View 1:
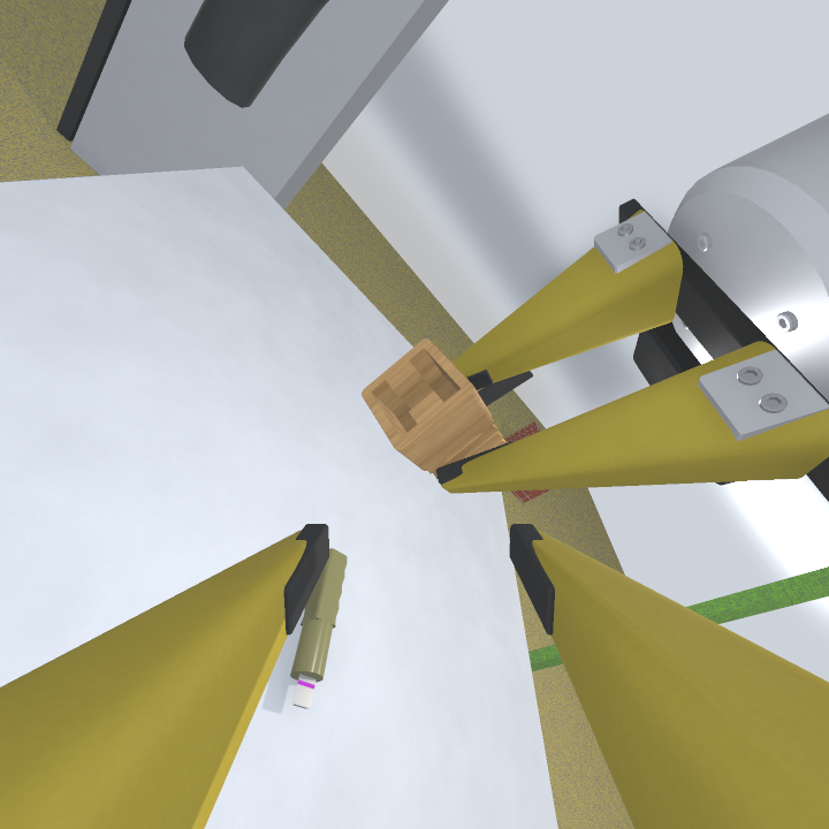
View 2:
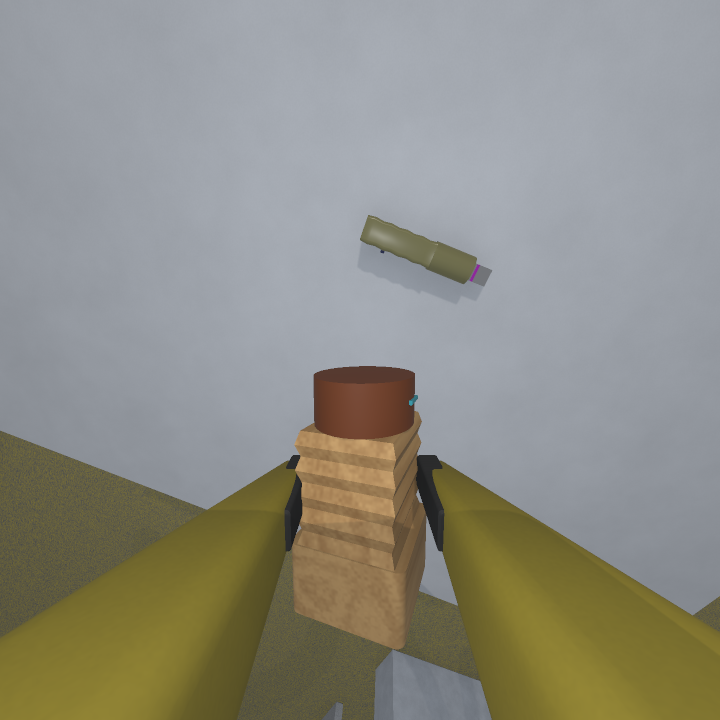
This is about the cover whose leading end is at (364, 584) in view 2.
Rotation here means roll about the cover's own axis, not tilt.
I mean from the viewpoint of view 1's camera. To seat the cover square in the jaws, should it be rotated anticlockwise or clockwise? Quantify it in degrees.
clockwise, 21°
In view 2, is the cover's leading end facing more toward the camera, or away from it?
away
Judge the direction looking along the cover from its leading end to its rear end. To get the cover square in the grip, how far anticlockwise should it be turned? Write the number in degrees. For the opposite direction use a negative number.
-21
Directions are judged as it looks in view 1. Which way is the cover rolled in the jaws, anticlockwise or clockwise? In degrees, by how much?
anticlockwise, 21°
